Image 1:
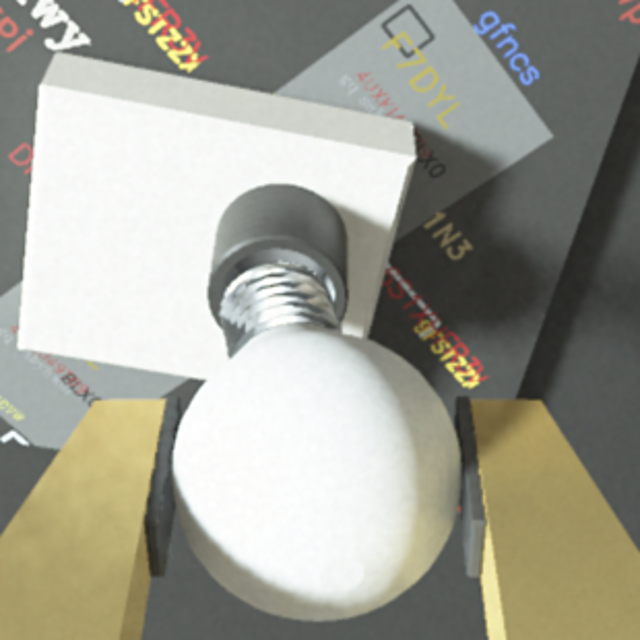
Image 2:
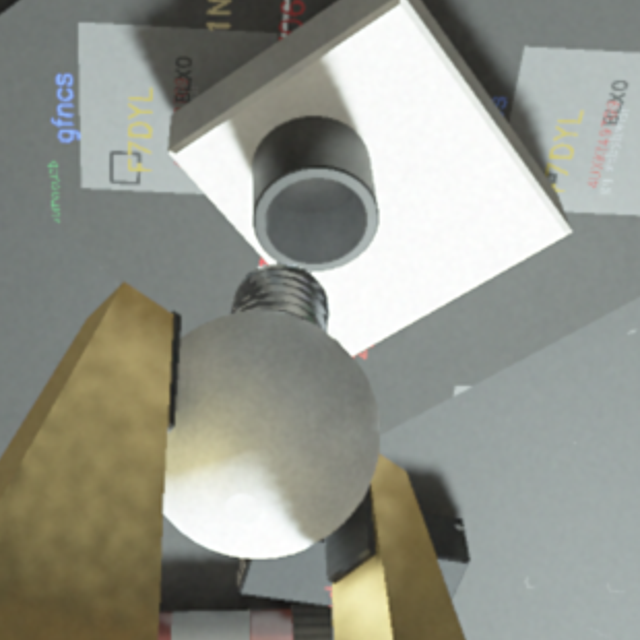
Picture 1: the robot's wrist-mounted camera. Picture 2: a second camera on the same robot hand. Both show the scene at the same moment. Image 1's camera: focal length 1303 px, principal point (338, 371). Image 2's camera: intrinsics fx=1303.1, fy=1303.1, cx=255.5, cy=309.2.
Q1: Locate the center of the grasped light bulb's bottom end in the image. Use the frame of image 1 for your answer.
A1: (276, 307)

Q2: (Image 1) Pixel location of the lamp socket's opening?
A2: (277, 298)

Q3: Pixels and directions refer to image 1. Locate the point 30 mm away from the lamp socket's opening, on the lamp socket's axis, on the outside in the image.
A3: (267, 439)

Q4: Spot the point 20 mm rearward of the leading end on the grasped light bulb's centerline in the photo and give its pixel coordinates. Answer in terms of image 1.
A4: (300, 407)

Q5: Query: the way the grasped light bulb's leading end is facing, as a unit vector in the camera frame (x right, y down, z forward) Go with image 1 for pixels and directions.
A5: [-0.17, -0.58, 0.80]

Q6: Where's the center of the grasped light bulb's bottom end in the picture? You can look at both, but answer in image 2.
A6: (282, 304)

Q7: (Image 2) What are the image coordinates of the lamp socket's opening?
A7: (316, 222)

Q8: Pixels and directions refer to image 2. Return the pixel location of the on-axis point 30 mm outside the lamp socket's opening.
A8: (326, 350)

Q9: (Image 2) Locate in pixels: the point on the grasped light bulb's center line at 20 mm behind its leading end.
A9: (267, 381)

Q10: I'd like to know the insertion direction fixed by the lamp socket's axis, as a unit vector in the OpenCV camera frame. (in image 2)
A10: [-0.01, -0.60, 0.80]

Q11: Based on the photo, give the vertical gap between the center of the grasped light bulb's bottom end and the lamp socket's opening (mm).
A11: 13.4

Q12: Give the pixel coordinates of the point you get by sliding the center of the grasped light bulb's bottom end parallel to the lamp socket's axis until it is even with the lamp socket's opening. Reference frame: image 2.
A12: (280, 250)

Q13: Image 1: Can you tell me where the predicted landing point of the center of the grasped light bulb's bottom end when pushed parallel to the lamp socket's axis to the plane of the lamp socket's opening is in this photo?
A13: (280, 251)

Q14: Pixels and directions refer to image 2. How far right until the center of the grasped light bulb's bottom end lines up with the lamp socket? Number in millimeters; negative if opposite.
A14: 5.5

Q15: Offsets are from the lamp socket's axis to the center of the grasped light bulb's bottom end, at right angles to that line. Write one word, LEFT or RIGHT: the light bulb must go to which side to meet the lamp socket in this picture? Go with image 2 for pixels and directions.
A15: RIGHT

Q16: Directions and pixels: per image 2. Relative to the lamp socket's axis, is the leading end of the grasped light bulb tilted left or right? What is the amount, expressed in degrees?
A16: 6° right

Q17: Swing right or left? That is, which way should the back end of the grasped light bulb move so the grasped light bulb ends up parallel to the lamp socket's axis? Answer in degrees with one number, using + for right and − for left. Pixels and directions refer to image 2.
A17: 6

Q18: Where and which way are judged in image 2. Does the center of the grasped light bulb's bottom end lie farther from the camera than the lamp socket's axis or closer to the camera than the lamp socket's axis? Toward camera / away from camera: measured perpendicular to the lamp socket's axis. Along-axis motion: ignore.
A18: farther

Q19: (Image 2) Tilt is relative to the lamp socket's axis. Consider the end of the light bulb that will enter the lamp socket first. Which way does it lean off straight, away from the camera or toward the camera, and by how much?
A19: Away from the camera, 7°

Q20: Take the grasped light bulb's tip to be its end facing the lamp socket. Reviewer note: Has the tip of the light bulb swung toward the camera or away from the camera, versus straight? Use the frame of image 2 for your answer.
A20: The tip has swung 7° away from the camera.

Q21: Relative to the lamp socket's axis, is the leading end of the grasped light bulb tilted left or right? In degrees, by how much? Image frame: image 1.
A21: 10° left

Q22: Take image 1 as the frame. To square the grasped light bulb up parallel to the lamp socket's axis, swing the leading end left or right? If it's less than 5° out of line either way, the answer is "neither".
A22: right
